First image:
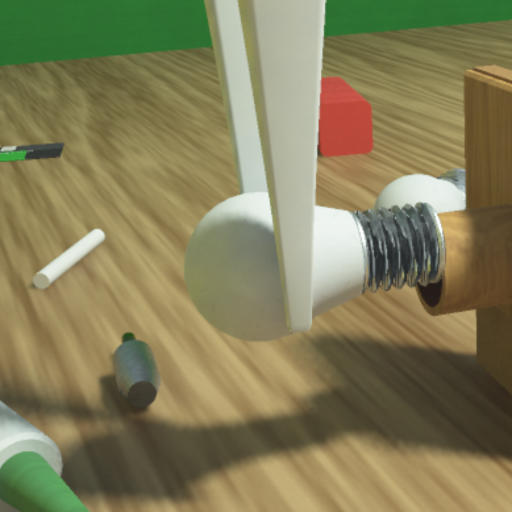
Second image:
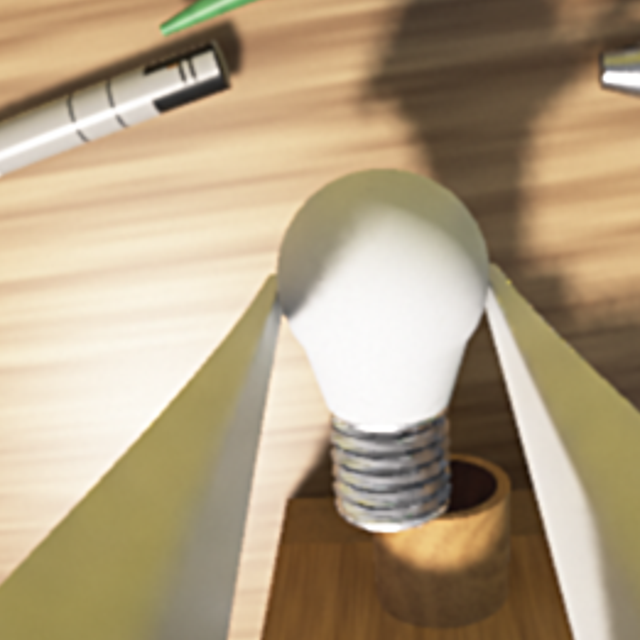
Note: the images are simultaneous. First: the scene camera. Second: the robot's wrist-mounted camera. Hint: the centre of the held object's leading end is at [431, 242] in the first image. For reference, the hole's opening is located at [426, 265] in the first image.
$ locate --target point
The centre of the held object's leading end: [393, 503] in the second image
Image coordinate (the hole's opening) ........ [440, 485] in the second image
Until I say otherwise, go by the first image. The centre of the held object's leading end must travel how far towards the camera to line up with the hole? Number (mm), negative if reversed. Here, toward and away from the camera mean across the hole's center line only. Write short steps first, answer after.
The first image: leading end at [431, 242], hole at [426, 265]
The second image: leading end at [393, 503], hole at [440, 485]
Let g be the gap along the axis, d the offset away from the first image's camera, and s the offset downward in the first image
s ≈ -4.6 mm
In the first image it looks -1.7 mm out along the axis: 0.95 g + 0.33 d = -1.7
In the second image it looks -6.9 mm across the axis (right is positive): 0.93 d - 0.37 s = -6.9
Solving: g = 1.4 mm, d = -9.2 mm
Answer: -9.2
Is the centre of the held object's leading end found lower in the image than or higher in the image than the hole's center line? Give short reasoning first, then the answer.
Leading end at [431, 242], hole at [426, 265]
Gap along the axis ≈ 1.3 mm
Pushed straight in, it lands at [438, 241]
Its miss has a component of 22.3 px up in the image
Scale that way ≈ 4.87 px/mm
Offset = 22.3 / 4.87 = 4.6 mm
Answer: higher
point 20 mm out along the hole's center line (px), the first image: [334, 279]
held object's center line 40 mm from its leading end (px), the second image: [381, 240]
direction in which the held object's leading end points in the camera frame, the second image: [0.04, 0.97, 0.24]
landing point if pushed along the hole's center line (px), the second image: [393, 511]
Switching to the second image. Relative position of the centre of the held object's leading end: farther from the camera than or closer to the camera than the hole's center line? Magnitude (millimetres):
closer, 7.4 mm
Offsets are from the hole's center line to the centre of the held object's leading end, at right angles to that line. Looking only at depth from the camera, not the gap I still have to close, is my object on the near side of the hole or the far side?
It's on the near side.
